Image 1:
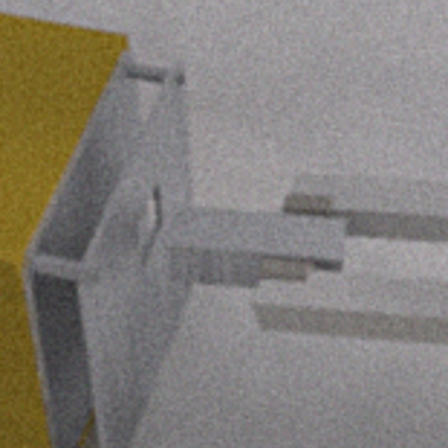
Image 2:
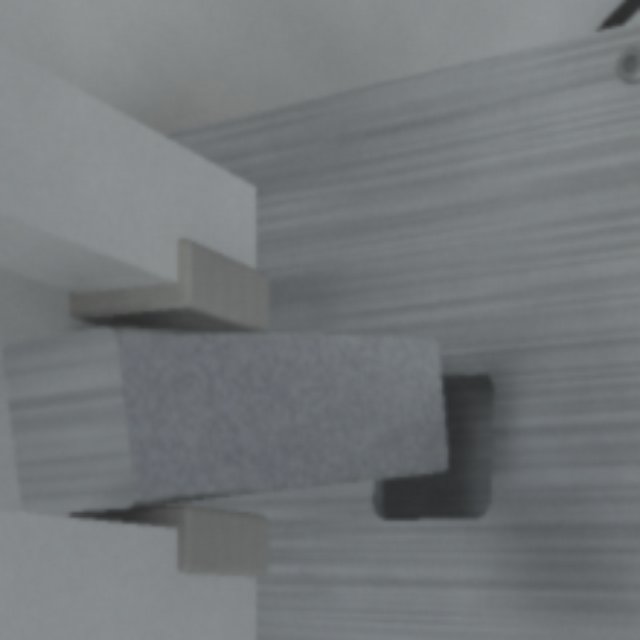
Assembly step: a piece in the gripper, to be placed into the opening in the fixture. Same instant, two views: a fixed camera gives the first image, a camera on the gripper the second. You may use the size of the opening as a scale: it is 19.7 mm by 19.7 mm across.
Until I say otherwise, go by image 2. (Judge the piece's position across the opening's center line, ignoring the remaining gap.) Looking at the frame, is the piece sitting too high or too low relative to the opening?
Too high

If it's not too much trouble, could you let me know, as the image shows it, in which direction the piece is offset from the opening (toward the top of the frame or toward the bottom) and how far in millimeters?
Toward the top of the frame, 3.8 mm

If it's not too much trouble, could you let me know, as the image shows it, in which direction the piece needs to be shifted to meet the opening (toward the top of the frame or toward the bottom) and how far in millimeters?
Toward the bottom of the frame, 3.8 mm

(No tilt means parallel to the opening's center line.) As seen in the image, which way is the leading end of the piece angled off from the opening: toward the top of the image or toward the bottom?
top

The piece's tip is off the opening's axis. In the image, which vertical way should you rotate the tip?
Down

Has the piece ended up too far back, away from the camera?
Yes
